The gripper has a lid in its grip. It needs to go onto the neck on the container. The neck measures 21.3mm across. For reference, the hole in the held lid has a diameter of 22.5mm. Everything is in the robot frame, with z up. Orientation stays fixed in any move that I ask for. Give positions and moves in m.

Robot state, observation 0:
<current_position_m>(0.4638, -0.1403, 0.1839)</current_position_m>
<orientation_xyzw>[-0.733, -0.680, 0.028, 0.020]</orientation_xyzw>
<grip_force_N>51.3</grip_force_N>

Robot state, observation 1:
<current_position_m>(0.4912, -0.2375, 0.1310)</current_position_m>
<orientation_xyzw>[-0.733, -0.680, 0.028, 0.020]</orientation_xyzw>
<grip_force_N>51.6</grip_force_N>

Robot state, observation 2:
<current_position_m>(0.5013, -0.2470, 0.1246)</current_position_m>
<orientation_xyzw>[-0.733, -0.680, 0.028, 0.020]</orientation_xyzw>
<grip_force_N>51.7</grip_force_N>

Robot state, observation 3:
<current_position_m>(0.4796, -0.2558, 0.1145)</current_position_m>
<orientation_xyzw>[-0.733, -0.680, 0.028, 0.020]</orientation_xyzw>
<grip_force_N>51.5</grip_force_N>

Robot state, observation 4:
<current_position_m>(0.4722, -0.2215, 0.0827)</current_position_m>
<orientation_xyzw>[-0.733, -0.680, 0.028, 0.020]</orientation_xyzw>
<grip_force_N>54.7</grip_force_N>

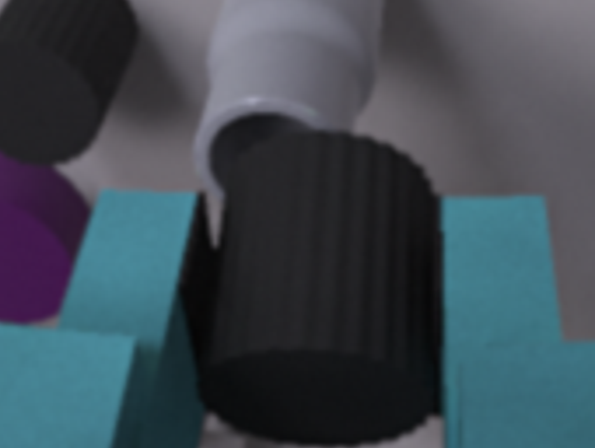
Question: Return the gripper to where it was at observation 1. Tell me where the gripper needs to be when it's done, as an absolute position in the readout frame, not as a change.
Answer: (0.4912, -0.2375, 0.1310)
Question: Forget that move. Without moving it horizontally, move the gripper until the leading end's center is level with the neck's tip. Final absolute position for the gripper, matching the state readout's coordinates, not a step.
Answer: (0.4722, -0.2215, 0.0766)
